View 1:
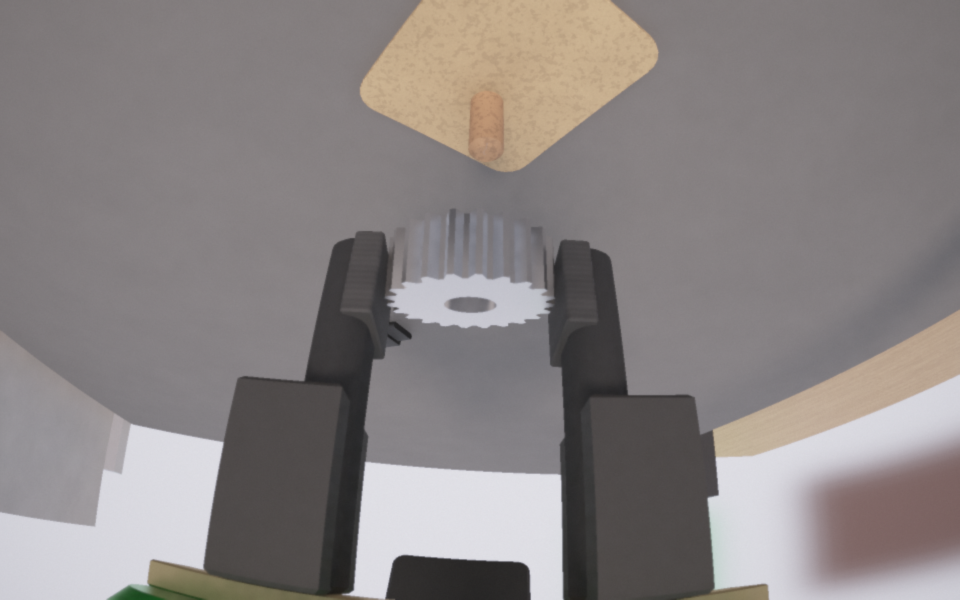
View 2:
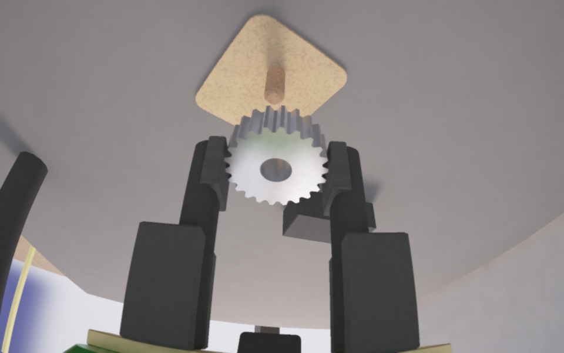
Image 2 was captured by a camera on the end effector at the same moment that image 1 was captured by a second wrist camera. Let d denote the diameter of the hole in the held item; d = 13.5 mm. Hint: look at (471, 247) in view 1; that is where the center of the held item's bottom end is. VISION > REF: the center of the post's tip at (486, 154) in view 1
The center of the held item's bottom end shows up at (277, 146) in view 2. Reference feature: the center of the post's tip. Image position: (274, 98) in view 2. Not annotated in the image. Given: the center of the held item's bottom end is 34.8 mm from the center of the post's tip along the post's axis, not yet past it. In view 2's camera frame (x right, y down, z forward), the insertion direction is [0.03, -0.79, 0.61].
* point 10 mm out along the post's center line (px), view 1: (485, 178)
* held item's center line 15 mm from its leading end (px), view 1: (470, 300)
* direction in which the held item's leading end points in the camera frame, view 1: [0.02, -0.95, 0.32]
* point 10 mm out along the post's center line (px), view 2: (273, 110)
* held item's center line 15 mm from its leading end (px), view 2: (276, 168)
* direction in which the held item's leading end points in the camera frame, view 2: [0.03, -0.69, 0.72]
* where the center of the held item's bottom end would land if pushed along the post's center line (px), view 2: (280, 99)
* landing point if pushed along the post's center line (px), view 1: (475, 152)

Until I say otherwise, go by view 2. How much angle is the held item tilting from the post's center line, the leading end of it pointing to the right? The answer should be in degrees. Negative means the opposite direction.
1

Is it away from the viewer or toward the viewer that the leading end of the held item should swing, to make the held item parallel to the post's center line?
toward

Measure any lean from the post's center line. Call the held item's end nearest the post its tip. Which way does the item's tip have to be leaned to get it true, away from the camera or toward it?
Toward

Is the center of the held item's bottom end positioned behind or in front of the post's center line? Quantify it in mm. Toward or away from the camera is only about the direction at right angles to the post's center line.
0 mm

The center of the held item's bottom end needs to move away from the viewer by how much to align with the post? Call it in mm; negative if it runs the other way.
0
